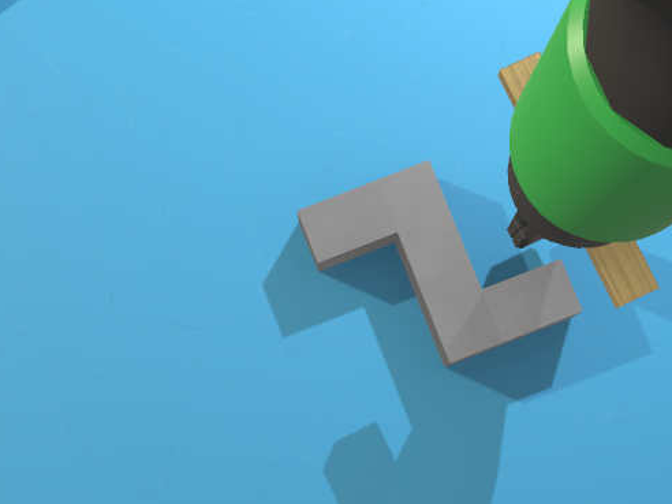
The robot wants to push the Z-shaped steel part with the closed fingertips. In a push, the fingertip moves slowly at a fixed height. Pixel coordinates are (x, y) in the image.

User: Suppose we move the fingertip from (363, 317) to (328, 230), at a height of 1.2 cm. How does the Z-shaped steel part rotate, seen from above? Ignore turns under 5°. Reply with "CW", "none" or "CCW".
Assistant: CW
